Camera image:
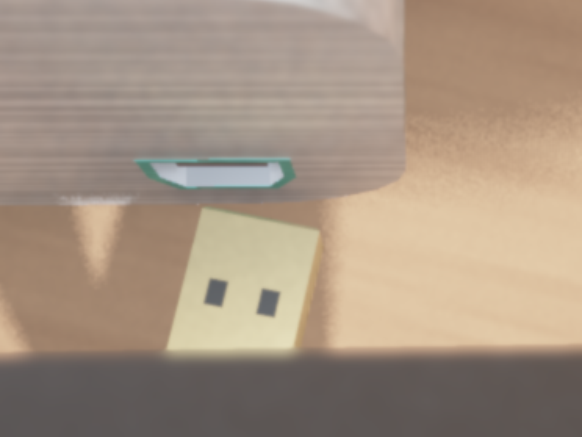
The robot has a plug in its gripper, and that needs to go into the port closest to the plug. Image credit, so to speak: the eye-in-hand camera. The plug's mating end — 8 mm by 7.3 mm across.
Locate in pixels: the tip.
(267, 230)
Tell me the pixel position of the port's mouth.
(221, 174)
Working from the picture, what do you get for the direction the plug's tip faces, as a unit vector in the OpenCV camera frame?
[0.19, -0.95, 0.26]
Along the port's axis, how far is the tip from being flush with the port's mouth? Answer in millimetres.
4.4 mm
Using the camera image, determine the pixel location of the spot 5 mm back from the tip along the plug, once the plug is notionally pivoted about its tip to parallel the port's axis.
(266, 301)
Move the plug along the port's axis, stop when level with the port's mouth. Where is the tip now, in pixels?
(267, 167)
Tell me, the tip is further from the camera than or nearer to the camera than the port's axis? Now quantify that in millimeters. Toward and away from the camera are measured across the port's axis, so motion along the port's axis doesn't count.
Nearer, 2.6 mm
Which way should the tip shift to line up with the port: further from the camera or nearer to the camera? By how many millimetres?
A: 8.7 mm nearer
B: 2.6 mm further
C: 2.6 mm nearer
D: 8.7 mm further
B
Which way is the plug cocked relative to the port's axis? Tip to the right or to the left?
Right
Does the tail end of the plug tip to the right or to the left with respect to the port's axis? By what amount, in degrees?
Left, 13°
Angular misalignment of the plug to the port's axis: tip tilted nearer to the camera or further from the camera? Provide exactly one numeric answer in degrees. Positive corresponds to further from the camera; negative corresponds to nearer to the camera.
+3
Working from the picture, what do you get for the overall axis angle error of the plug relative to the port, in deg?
13°
